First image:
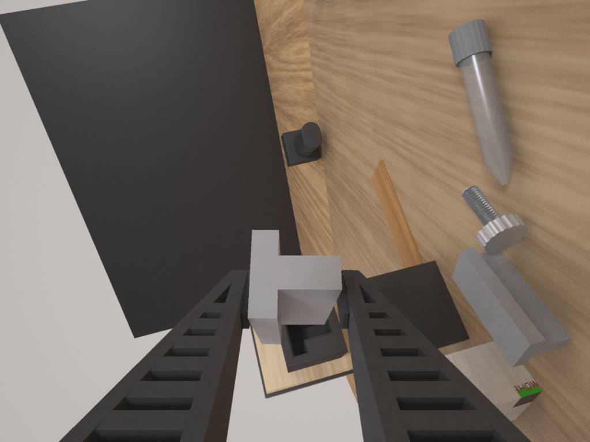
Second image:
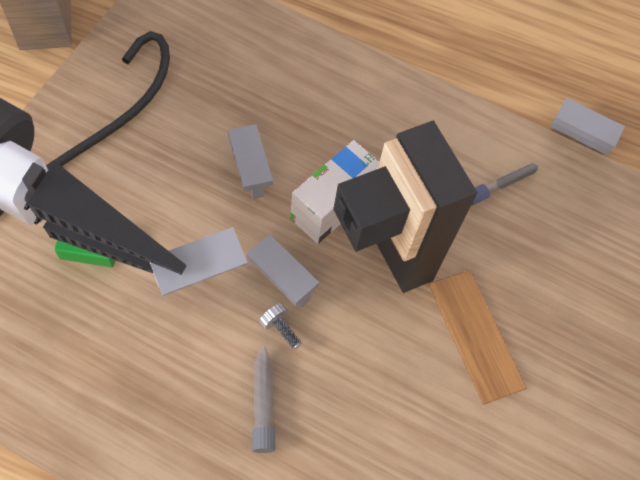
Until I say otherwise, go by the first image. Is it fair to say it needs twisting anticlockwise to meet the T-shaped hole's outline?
Yes
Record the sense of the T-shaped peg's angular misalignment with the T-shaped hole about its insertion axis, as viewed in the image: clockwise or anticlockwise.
clockwise
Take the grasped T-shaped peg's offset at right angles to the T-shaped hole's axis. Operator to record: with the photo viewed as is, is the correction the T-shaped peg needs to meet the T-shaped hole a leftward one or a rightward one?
Rightward
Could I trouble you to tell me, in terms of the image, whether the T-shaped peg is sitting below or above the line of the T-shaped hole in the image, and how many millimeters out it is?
Below, 5.3 mm
